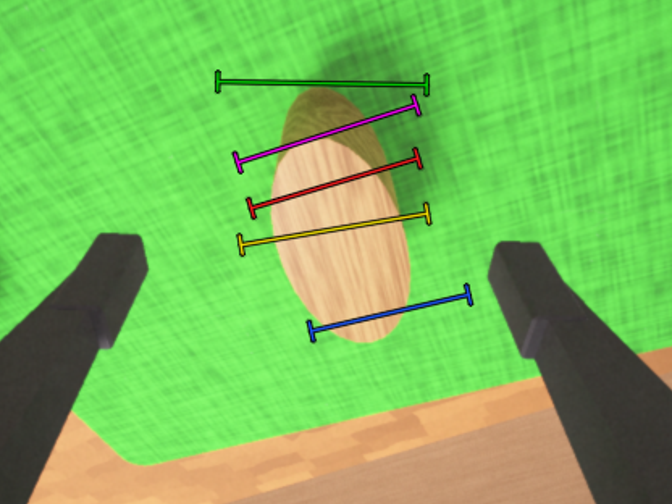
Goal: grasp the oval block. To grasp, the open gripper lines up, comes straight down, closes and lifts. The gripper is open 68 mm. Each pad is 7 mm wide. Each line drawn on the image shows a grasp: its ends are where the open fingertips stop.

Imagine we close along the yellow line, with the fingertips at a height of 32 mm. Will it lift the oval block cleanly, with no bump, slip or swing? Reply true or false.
true
